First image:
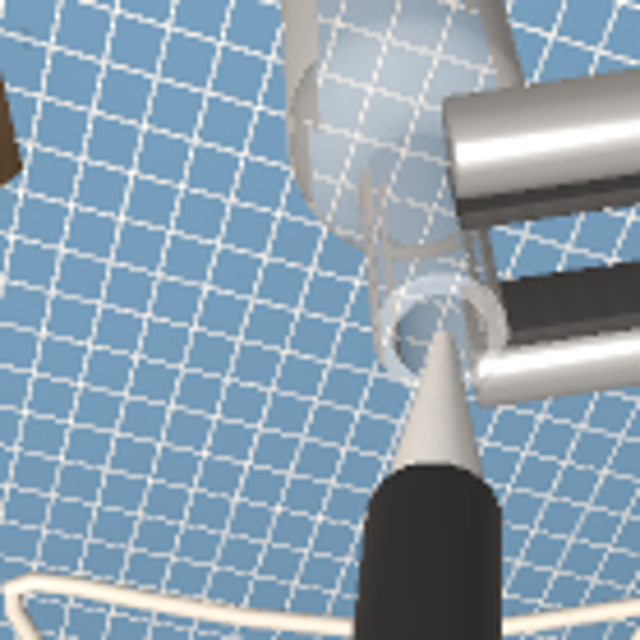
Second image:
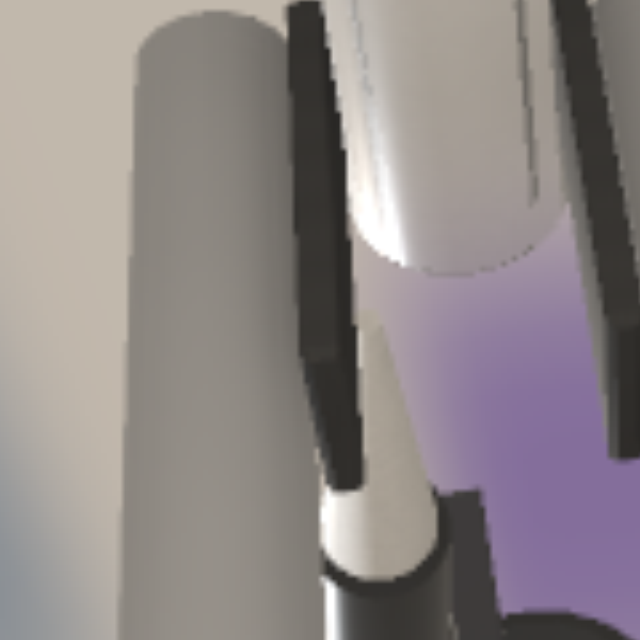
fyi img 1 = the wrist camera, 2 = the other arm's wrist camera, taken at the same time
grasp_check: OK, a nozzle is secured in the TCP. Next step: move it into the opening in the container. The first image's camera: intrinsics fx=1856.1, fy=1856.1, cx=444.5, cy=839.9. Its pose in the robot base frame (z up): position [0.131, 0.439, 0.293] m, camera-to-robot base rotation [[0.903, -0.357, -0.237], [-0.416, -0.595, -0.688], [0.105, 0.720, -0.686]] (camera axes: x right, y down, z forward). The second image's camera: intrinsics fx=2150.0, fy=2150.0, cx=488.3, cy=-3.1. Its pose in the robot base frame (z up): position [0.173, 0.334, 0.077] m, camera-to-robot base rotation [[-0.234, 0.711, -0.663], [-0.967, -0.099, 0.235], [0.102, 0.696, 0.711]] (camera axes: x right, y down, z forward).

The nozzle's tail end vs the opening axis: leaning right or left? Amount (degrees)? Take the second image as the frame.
left, 4°
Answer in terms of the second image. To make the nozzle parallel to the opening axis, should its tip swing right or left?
left
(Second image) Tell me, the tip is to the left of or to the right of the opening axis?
left
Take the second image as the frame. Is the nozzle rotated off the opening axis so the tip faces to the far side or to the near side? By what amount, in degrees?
near side, 6°
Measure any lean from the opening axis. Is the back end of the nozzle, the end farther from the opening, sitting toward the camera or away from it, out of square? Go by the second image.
Away from it
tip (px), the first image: (444, 339)
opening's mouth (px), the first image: (441, 338)
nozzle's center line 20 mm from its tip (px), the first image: (436, 473)
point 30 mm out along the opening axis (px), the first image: (474, 555)
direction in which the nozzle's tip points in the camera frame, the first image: [0.03, -0.66, 0.75]
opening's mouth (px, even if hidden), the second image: (459, 188)
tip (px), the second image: (367, 320)
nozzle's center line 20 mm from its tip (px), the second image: (376, 486)
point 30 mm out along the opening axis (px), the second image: (497, 500)
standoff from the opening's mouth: 10.2 mm
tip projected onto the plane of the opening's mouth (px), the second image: (345, 202)
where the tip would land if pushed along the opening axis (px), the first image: (434, 274)
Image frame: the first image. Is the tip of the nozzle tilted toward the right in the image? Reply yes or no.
yes
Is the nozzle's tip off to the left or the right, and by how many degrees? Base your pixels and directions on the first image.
The right, 5°
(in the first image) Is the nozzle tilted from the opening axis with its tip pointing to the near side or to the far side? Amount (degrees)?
far side, 4°
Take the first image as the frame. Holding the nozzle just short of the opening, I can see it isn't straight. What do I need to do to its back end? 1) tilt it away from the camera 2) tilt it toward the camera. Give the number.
1
